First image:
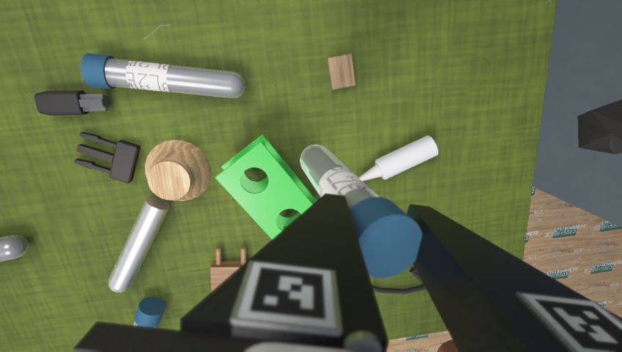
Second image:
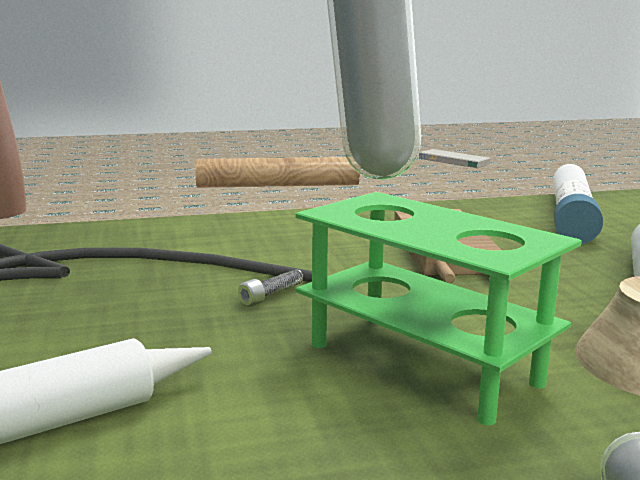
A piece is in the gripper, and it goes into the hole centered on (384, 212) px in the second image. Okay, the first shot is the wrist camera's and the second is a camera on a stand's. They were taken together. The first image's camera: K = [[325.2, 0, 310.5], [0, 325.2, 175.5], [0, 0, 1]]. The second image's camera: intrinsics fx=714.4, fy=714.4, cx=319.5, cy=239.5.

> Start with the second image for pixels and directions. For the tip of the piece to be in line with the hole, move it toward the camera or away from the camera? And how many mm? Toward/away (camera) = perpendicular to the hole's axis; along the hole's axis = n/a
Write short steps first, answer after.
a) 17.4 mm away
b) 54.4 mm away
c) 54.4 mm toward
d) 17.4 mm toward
The second image: tip at x=384, y=177, hole at x=384, y=212
The first image: tip at x=312, y=156, hole at x=289, y=220
Let g be the gap along the axis, d the offset away from the second image's camera, and s the offset to the right in the second image
s ≈ -0.2 mm
In the second image it looks 8.1 mm out along the axis: 0.96 g + 0.27 d = 8.1
In the first image it looks -36.3 mm out along the axis: 0.44 g + 0.86 d - 0.27 s = -36.3
Solving: g = 23.7 mm, d = -54.4 mm
Answer: b
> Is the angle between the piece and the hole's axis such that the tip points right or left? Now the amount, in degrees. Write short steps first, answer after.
Tip at x=384, y=177
30 mm back along its center line: x=372, y=45
If it were straight, that would be at x=389, y=44
The difference has a component of 17.0 px left
At about 4.57 px/mm, that's 17.0 / 4.57 = 3.7 mm
Its back end leans asin(3.7 / 30) = 7° that way, so its tip points right
Answer: right, 7 degrees
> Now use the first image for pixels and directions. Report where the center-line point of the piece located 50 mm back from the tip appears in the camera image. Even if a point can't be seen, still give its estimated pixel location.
x=337, y=185
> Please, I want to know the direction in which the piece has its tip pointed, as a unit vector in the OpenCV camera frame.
[-0.22, -0.32, 0.92]
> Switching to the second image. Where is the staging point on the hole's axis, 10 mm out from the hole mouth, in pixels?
x=385, y=181
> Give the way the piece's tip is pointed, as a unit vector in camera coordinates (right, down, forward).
[0.12, 0.95, 0.31]
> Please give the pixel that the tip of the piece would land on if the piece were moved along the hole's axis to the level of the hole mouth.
x=381, y=273
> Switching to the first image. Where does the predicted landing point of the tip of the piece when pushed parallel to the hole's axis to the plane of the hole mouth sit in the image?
x=308, y=147
